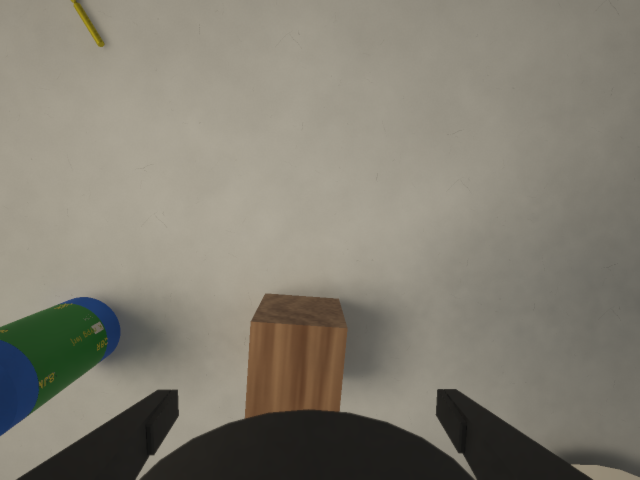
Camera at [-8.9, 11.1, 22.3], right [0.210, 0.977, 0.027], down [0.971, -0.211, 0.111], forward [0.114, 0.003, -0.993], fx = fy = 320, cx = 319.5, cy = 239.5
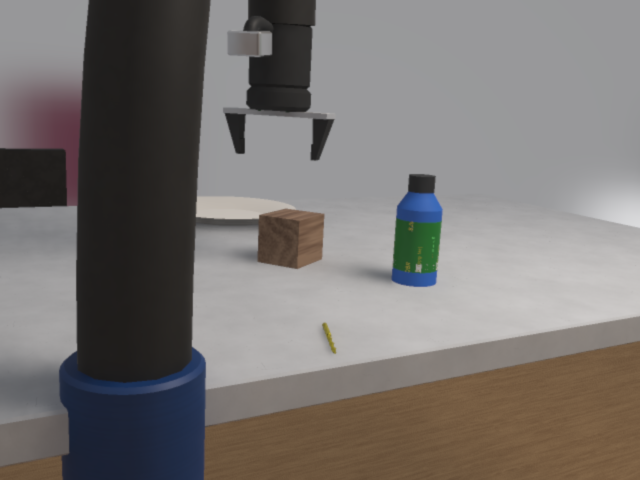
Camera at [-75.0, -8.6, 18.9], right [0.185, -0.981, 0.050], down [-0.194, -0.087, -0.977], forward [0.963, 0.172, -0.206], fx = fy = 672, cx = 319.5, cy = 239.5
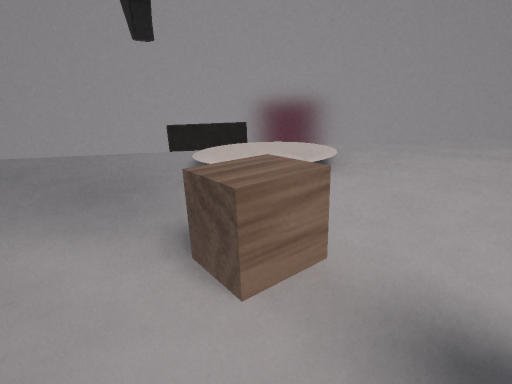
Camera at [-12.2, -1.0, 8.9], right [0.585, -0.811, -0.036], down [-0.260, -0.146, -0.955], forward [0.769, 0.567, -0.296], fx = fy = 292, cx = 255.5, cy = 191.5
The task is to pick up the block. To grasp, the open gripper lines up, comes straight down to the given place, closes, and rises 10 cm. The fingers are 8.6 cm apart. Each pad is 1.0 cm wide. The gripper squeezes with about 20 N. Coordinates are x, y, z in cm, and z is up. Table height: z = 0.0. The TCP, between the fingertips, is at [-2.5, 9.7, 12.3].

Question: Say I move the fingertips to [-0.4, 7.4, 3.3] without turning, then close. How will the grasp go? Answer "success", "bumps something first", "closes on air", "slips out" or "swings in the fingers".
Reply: success
